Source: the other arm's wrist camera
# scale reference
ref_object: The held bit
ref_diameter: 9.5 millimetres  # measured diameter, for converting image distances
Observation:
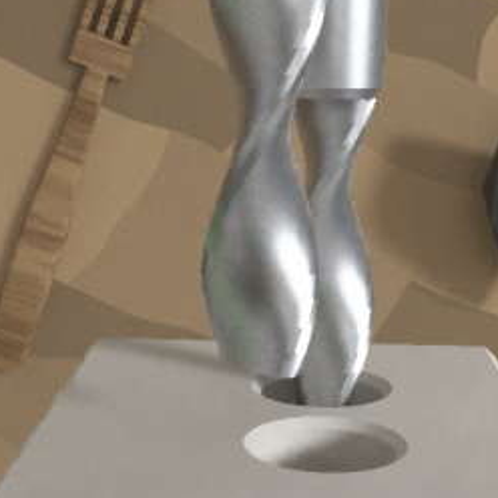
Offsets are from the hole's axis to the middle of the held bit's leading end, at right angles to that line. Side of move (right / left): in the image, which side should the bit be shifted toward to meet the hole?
Right

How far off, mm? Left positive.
5.7 mm
